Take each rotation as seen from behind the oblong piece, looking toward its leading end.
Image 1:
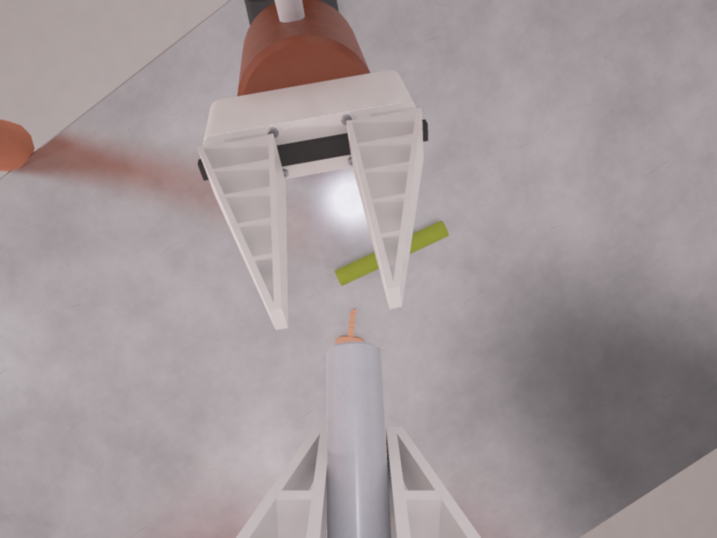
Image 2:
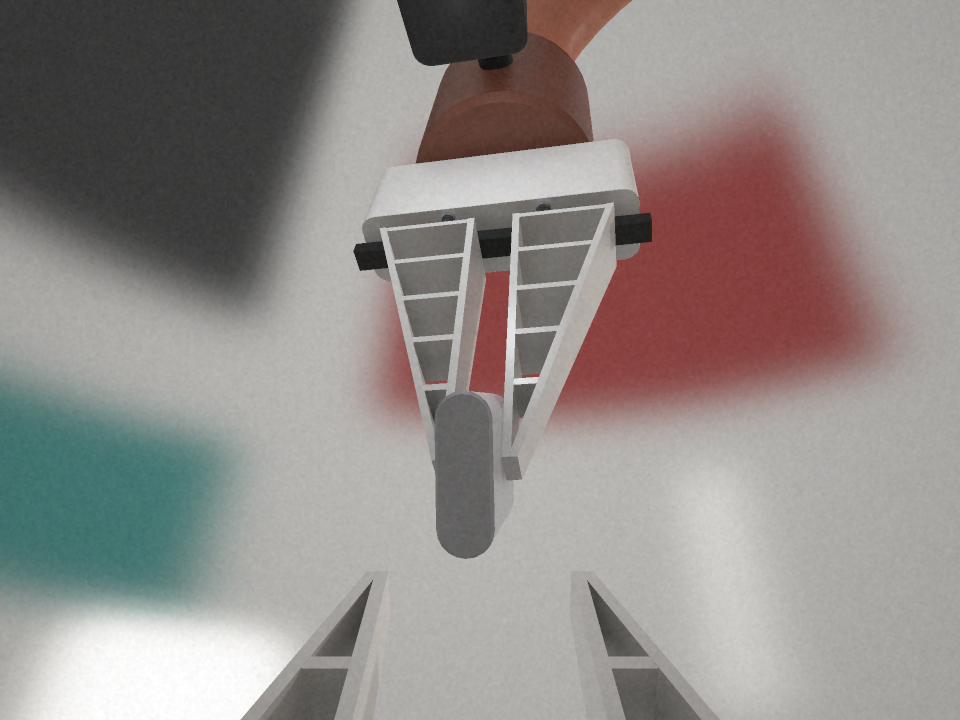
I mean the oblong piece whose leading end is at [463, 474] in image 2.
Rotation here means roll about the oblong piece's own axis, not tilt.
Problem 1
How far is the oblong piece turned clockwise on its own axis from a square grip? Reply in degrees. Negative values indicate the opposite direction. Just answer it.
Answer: -2
